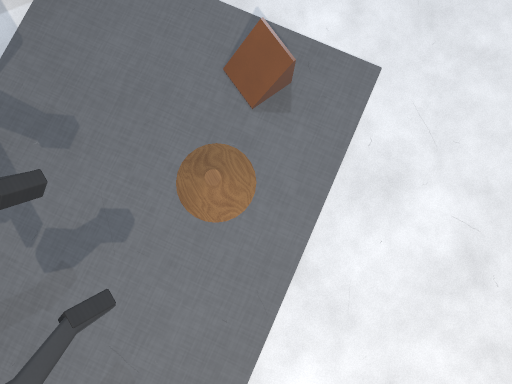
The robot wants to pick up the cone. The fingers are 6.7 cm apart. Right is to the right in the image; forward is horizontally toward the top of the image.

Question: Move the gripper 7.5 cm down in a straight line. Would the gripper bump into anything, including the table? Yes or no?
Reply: Yes
